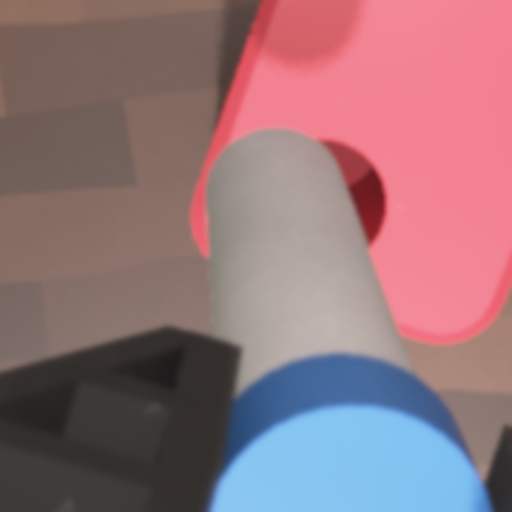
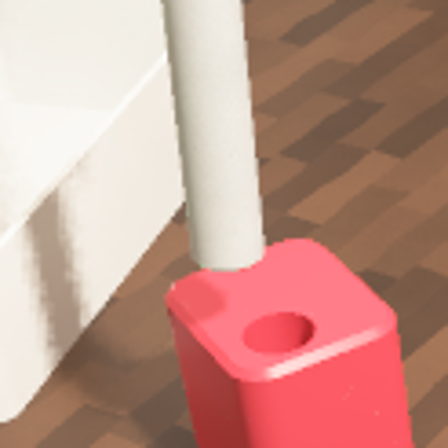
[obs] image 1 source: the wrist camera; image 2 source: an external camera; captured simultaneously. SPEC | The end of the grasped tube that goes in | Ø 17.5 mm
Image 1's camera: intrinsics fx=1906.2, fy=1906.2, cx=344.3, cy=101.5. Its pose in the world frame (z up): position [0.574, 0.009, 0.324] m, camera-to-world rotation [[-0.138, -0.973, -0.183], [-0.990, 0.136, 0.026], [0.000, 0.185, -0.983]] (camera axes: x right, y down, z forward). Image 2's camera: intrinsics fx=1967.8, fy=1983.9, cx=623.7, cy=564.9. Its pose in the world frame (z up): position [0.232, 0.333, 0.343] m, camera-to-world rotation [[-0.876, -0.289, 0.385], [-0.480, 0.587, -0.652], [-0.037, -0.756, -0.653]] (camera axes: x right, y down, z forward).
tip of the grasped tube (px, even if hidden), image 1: (274, 193)
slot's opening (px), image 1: (320, 204)
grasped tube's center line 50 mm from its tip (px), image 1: (300, 315)
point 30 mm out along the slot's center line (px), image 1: (317, 262)
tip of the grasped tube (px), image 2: (228, 256)
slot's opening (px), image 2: (279, 333)
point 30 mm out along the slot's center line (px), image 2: (260, 227)
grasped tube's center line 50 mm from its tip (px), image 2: (207, 58)
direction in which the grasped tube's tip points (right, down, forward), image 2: [-0.03, 0.80, 0.60]
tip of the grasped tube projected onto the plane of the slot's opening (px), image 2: (243, 334)
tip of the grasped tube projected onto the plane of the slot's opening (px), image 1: (280, 154)

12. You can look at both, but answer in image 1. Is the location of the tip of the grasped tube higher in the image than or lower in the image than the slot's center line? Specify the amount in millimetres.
higher, 7.0 mm

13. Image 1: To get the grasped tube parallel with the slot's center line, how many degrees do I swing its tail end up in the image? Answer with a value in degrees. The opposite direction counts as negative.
1

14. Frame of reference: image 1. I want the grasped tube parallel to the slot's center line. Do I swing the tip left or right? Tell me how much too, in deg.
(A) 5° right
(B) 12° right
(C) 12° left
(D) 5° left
A

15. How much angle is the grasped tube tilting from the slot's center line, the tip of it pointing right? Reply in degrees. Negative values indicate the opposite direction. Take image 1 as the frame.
-5
